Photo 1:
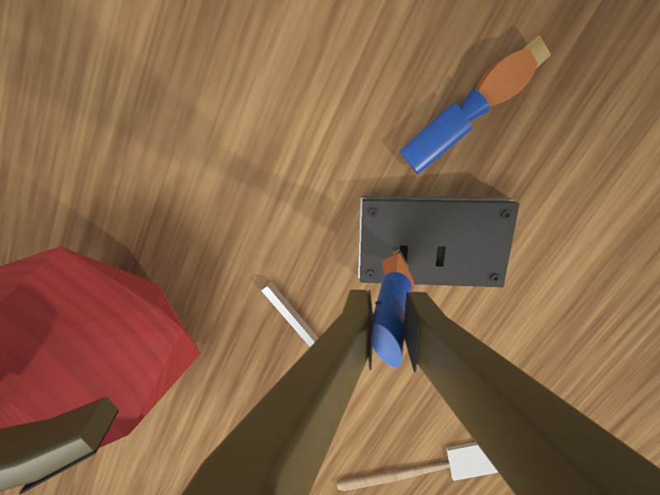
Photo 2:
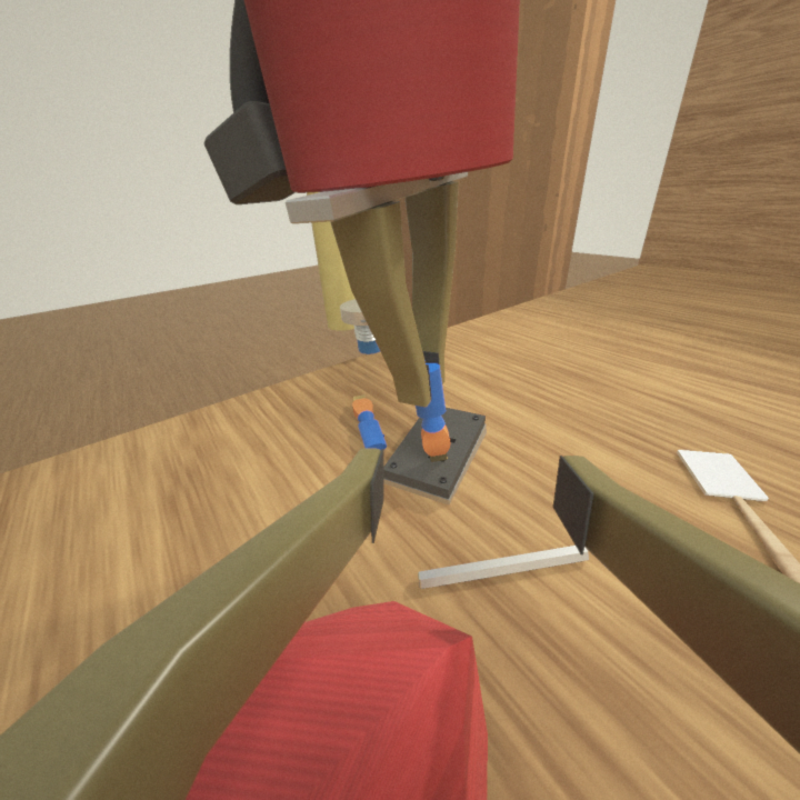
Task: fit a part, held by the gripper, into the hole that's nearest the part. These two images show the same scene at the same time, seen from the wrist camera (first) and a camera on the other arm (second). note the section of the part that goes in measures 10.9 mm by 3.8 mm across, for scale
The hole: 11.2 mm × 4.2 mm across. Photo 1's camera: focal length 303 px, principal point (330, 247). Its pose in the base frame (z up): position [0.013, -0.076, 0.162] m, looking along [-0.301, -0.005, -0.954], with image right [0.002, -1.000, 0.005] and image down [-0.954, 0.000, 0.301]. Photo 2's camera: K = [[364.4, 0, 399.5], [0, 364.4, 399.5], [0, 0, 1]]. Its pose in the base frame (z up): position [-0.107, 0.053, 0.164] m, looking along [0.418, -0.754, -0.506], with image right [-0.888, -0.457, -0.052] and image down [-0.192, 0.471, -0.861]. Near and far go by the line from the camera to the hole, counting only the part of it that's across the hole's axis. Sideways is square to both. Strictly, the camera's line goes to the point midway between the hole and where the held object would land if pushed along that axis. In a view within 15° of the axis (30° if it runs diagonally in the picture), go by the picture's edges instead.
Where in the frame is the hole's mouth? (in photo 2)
(436, 457)

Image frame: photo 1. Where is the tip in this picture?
(401, 259)

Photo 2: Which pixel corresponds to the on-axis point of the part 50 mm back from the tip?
(430, 404)

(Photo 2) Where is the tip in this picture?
(438, 458)

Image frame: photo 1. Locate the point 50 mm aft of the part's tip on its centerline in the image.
(392, 304)

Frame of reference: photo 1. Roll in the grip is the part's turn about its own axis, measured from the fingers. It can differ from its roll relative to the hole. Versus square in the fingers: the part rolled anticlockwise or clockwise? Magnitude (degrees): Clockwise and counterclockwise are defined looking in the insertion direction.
anticlockwise, 30°

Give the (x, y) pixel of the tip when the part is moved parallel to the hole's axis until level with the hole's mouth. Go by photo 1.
(400, 258)

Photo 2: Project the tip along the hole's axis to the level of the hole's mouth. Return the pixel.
(438, 459)

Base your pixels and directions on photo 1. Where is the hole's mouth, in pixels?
(403, 255)

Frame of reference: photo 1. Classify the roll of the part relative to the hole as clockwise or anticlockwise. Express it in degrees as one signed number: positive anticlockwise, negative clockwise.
30

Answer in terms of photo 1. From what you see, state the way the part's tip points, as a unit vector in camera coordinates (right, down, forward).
[0.27, -0.30, 0.91]

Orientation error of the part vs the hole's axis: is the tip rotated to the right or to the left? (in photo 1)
right

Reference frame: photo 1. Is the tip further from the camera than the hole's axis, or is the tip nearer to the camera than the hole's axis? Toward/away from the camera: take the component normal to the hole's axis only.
further

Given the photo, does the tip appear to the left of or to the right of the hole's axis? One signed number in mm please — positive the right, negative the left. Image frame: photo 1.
-2

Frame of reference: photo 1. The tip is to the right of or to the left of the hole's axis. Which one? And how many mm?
left, 2 mm

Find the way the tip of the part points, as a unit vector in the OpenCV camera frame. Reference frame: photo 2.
[0.17, 0.69, 0.70]

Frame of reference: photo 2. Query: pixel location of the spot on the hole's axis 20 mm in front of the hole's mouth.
(435, 433)

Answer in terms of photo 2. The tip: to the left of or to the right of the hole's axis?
right

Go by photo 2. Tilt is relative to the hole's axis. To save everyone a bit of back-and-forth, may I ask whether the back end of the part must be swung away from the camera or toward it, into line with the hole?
Away

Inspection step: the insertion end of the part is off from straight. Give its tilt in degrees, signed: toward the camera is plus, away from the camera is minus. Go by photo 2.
-11°
